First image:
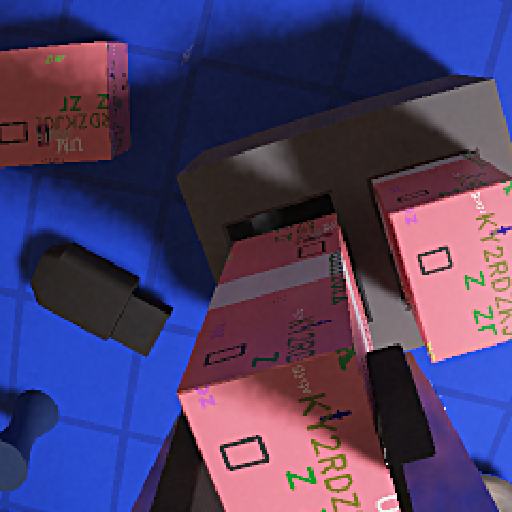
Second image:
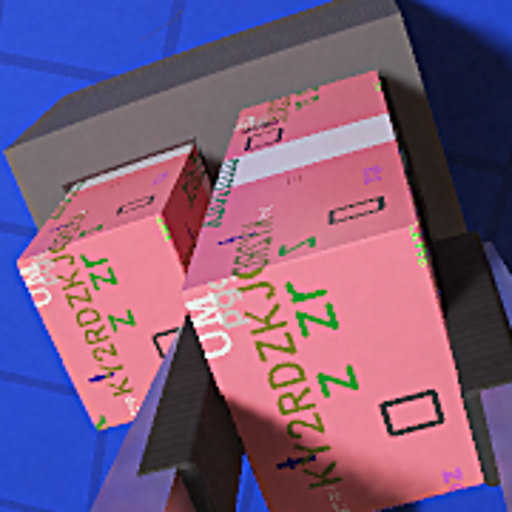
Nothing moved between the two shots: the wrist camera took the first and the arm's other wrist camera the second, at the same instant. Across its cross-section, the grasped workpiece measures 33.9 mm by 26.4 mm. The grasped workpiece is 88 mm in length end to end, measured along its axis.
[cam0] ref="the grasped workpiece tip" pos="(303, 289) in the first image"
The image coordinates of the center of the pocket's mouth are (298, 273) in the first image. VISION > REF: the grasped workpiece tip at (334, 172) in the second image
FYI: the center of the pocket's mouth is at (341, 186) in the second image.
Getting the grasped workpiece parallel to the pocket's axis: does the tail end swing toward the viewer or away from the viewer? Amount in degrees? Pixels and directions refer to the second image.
away, 1°

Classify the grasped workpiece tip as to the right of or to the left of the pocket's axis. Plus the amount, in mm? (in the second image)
left, 1.3 mm

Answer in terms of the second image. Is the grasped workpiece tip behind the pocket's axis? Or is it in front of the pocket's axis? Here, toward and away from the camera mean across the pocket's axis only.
in front

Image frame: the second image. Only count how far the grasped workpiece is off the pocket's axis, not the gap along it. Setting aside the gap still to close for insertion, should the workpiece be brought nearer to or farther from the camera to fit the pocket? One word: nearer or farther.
farther
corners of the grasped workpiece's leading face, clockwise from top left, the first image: (234, 242), (335, 213), (370, 335), (274, 361)
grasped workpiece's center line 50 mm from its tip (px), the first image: (301, 368)
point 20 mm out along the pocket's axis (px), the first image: (298, 297)
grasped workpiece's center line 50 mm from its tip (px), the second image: (338, 268)
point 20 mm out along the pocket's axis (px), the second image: (342, 221)
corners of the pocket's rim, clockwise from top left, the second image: (245, 126), (381, 82), (433, 245), (303, 284)
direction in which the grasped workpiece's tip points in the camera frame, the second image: [-0.02, -0.41, 0.91]
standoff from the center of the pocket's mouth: 2.1 mm
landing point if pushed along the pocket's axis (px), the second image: (334, 168)
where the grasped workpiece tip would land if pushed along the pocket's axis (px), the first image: (303, 287)
